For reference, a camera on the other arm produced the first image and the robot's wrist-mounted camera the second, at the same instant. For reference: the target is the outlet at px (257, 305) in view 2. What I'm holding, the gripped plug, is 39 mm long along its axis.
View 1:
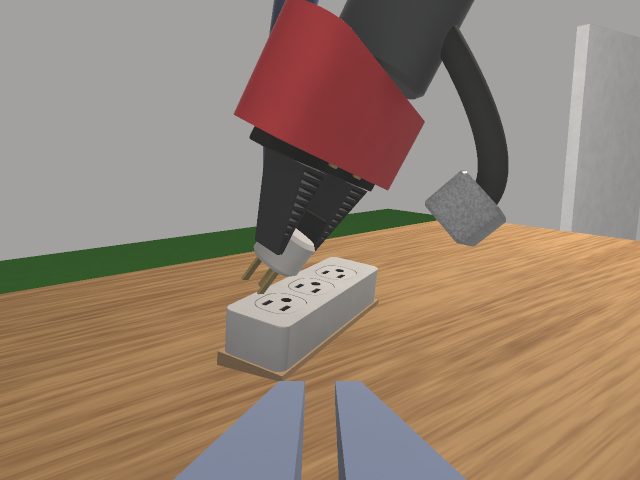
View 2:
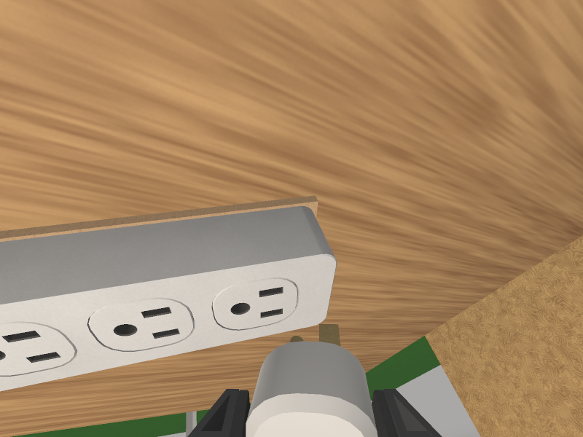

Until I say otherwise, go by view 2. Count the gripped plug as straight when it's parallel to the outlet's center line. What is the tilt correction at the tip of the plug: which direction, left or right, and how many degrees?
Left, 15°

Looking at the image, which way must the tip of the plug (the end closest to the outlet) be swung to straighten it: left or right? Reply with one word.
left

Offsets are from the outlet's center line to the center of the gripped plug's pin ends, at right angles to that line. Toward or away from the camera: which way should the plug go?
Toward the camera

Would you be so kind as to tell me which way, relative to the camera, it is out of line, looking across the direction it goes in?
Away from the camera

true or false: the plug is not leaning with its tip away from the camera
false

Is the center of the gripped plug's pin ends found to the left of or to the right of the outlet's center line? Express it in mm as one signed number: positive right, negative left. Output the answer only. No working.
16.1
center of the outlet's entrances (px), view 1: [281, 302]
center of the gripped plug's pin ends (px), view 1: [256, 286]
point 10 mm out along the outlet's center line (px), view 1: [282, 287]
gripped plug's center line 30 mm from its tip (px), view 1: [287, 244]
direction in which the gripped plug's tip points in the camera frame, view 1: [-0.59, 0.79, 0.13]
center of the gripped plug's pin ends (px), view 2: [313, 341]
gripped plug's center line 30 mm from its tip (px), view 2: [311, 420]
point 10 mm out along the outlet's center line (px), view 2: [261, 331]
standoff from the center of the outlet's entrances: 13.8 mm
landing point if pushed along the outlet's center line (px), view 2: [303, 307]
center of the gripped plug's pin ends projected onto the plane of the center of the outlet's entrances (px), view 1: [255, 308]
